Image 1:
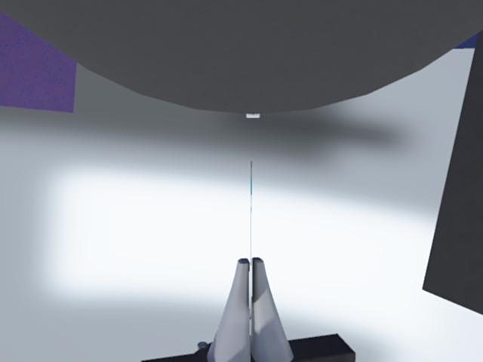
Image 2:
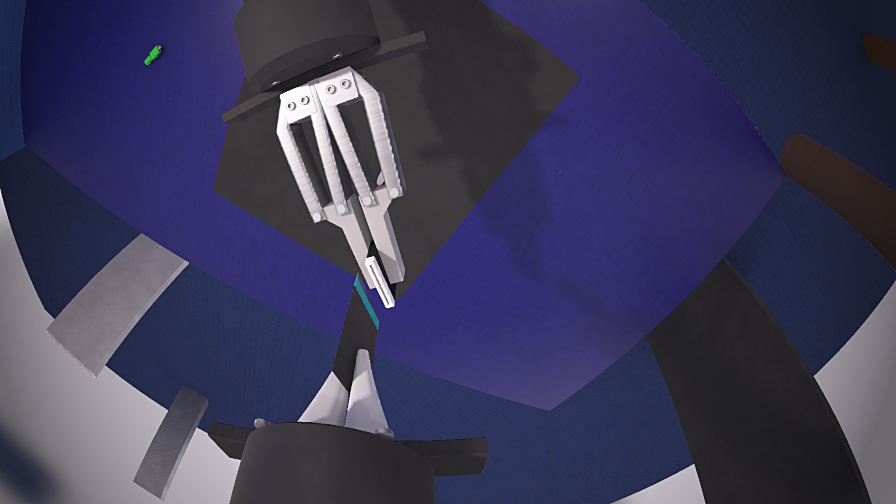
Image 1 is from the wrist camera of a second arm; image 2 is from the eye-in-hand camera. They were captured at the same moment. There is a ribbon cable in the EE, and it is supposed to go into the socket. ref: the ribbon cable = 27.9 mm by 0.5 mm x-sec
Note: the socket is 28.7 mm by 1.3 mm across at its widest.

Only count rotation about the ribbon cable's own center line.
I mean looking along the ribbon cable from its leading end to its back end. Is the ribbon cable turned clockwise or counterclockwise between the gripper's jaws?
Clockwise
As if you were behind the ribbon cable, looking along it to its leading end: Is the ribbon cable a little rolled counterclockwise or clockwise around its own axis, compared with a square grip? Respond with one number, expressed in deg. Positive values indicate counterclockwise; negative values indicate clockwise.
16
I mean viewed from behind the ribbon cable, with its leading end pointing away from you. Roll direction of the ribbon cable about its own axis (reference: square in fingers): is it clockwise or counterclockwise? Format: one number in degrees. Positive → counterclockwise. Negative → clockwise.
16
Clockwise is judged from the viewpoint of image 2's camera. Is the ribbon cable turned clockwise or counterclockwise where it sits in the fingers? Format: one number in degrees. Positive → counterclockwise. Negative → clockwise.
16
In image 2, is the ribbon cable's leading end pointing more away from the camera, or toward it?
Away
